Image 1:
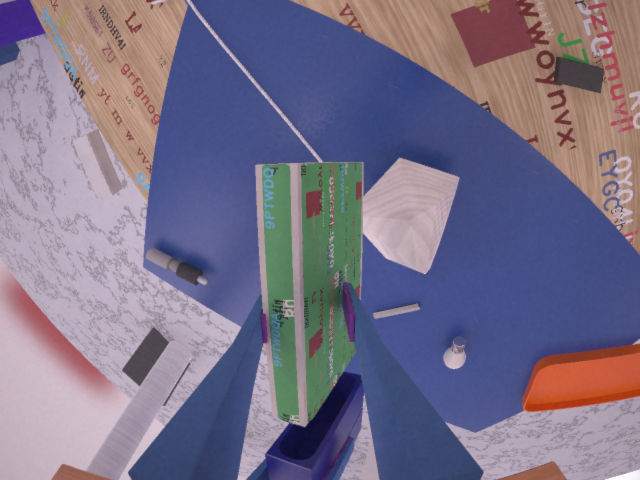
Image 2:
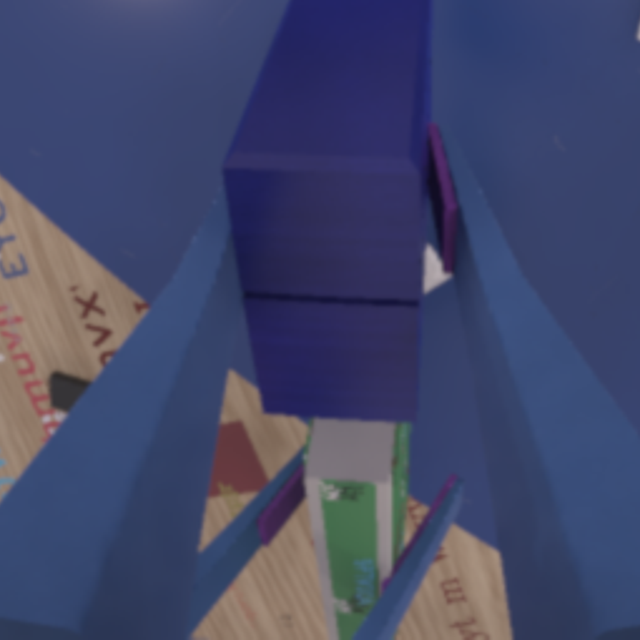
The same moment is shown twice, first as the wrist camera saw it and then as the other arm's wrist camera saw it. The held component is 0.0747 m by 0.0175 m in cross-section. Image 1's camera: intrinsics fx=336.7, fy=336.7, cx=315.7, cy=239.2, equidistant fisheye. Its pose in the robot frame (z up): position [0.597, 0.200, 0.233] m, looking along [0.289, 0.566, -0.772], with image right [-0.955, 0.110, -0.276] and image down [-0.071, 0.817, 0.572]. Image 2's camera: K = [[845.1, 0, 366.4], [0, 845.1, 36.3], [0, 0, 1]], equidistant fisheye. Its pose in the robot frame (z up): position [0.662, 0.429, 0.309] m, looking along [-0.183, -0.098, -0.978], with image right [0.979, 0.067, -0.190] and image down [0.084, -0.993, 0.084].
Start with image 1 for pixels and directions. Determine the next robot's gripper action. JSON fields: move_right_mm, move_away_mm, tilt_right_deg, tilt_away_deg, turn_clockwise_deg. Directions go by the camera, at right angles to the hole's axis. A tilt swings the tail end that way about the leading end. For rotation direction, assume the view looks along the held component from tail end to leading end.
{"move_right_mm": -0.2, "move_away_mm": 0.2, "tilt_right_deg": 0, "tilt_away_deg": 0, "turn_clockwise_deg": 0}
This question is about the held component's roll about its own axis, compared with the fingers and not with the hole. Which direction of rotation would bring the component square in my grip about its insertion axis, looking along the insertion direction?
Counterclockwise
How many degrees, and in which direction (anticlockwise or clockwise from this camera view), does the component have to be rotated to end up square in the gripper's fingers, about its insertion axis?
24.7°, anticlockwise
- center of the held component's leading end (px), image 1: [321, 377]
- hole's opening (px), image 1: [322, 410]
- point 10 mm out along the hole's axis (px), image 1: [321, 397]
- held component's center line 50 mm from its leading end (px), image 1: [321, 287]
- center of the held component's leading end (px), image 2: [365, 338]
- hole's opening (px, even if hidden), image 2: [362, 253]
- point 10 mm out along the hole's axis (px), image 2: [364, 290]
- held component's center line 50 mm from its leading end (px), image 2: [369, 468]
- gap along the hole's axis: 24.2 mm
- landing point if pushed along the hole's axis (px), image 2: [361, 254]
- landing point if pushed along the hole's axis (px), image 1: [322, 411]
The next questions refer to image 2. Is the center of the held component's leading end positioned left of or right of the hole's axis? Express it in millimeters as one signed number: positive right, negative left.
-0.3
